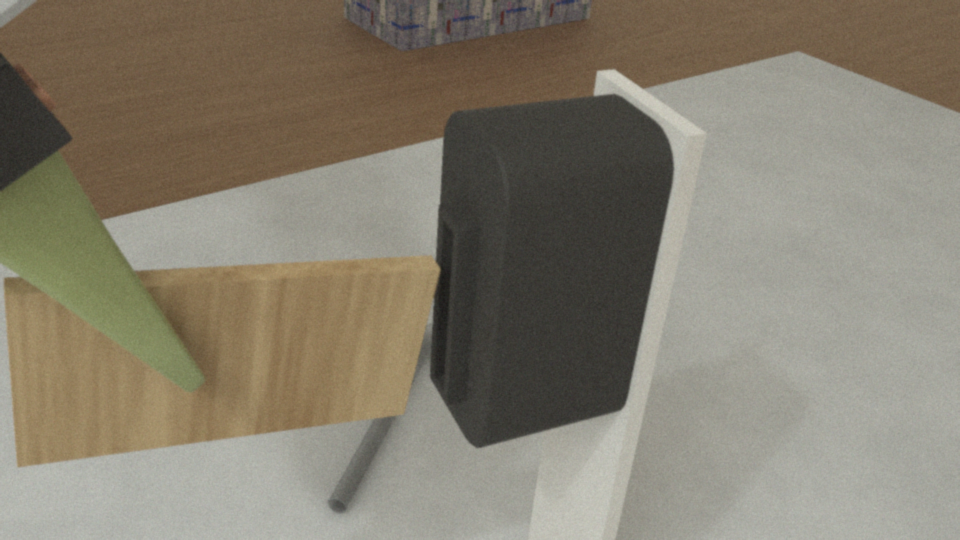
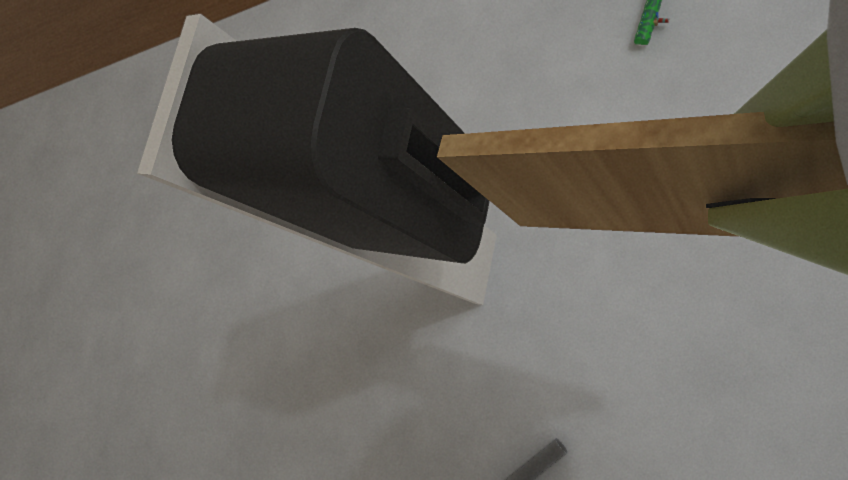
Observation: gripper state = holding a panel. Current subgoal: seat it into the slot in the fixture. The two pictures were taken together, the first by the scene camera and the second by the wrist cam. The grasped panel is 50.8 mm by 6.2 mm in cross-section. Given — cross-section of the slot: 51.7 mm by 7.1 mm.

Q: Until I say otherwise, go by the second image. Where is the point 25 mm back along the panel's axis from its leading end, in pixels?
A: (566, 186)

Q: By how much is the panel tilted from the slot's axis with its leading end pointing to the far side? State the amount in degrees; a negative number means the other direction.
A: 7

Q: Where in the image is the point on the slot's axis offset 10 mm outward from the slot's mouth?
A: (485, 176)

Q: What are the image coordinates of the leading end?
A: (485, 186)

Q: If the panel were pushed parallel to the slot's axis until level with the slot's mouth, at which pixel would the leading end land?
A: (464, 185)

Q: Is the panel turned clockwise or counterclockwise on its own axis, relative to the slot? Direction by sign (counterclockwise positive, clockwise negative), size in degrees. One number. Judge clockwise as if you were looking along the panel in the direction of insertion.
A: -4

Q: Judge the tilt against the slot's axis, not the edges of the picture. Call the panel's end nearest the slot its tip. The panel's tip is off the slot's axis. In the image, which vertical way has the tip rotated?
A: Down

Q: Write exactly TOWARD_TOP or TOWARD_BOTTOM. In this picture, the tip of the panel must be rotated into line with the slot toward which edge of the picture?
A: TOWARD_TOP

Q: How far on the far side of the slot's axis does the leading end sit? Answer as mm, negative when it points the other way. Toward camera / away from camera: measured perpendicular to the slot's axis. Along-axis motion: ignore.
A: 8

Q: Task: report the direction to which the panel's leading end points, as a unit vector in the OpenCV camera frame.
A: [-0.80, -0.06, 0.60]

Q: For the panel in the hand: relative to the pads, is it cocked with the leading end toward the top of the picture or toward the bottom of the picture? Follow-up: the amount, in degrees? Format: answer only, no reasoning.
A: 3° up

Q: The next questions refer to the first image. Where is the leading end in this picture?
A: (417, 338)

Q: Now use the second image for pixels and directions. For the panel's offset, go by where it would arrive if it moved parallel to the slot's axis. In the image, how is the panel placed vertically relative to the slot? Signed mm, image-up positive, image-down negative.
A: -3 mm

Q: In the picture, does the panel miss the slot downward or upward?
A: It misses downward in the picture.

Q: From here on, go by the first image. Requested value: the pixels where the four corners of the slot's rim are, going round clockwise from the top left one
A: (442, 219), (453, 233), (443, 391), (434, 375)

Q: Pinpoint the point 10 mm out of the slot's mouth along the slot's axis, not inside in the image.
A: (407, 316)

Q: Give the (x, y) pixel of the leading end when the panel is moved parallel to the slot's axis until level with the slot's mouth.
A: (441, 333)

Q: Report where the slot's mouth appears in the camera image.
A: (442, 309)

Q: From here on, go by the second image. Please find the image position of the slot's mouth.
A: (453, 174)

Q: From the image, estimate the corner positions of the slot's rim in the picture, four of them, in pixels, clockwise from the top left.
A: (412, 124), (487, 192), (483, 212), (406, 151)

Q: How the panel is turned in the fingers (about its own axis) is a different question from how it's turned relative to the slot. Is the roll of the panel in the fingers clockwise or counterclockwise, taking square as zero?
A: Clockwise

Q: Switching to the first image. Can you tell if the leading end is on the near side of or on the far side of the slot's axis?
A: Far side
